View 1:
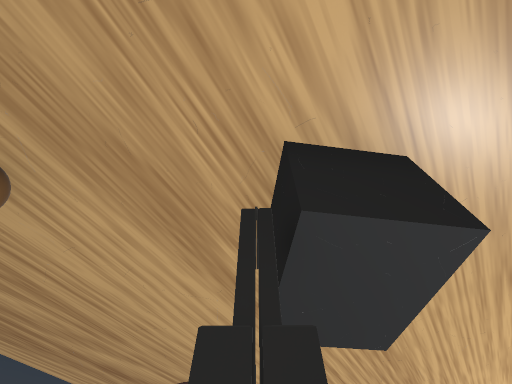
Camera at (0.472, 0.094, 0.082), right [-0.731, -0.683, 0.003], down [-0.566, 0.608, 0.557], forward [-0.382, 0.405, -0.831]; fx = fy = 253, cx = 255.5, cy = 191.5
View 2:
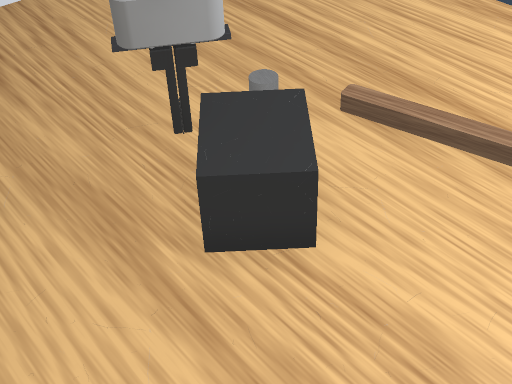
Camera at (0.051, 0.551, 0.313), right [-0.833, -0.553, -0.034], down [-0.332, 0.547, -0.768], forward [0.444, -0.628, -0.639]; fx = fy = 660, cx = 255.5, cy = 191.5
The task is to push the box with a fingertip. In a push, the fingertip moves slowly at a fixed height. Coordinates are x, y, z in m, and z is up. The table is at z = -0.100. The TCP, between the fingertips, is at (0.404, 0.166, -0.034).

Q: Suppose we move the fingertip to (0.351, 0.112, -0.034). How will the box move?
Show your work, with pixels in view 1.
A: The push goes from (256, 221) to (384, 216).
In view 1, it goes mostly right.
The center of mass is at (336, 247). Projected to the push's height, it's at (344, 271).
The push's line passes above the center of mass.
Pushing right, above the center of mass, turns it clockwise.
Answer: It slides, and turns clockwise by about 40° (seen from above).

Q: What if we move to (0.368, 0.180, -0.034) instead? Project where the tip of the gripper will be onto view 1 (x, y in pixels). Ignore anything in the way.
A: (281, 261)

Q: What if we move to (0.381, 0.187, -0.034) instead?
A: (259, 256)
